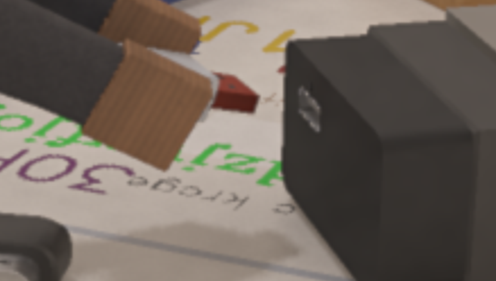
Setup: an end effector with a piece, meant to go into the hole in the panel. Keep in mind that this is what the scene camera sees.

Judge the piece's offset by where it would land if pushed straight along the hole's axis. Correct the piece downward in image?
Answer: Yes
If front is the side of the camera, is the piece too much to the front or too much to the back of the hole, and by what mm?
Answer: Too much to the back, 8.6 mm.
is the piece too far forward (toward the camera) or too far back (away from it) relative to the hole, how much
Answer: too far back, 8.6 mm
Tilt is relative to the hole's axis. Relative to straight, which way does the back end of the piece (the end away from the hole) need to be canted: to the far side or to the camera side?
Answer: Far side
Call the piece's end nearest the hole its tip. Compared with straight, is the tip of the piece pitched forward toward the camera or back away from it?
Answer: The tip is pitched back away from the camera.
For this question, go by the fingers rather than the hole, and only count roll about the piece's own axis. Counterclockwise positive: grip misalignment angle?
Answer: +7.0°
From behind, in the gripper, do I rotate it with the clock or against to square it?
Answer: with
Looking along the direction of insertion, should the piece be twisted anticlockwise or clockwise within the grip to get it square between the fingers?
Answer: clockwise
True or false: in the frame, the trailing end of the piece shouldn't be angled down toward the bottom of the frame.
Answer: False
